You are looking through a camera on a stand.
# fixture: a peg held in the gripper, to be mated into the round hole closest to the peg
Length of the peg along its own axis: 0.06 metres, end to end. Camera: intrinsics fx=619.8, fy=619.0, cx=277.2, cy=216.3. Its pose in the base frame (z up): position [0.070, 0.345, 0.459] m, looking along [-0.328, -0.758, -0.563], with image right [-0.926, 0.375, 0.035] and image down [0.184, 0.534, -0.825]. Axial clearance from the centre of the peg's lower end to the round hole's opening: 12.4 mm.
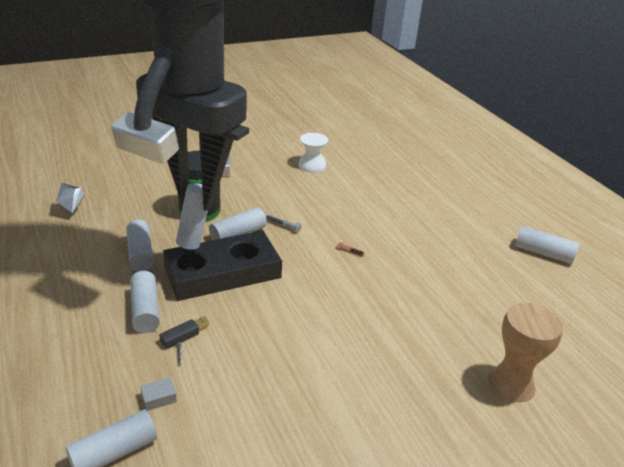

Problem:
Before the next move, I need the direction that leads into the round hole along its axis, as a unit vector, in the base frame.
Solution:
[0.00, 0.00, -1.00]

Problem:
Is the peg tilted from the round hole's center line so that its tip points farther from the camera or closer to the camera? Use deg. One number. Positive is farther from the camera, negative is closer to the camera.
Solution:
-8

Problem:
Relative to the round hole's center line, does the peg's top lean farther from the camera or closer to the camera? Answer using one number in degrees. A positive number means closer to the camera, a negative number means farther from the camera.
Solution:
-8

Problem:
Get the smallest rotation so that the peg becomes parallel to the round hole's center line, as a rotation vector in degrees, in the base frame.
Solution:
[-4, 15, 0]

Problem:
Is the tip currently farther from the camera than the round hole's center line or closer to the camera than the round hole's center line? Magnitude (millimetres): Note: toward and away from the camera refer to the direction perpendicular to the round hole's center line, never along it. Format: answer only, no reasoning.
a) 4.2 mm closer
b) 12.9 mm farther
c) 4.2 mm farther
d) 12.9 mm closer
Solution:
b

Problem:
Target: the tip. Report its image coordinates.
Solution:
(187, 243)

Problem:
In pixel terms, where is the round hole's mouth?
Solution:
(190, 260)

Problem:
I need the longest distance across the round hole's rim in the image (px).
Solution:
29 px

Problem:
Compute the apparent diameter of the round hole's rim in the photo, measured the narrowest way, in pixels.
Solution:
18 px

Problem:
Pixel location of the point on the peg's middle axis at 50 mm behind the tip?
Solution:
(197, 198)

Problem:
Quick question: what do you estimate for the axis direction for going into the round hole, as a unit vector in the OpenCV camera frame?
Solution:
[-0.04, 0.83, 0.56]

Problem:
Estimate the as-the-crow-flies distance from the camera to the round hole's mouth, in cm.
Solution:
61.9 cm

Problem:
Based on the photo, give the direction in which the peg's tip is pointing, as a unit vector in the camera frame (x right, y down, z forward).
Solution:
[-0.25, 0.88, 0.41]

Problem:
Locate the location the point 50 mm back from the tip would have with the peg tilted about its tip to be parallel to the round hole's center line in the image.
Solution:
(185, 200)

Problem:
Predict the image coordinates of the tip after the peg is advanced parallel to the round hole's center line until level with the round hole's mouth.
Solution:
(188, 252)

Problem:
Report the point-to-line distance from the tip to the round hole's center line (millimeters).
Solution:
13.0 mm
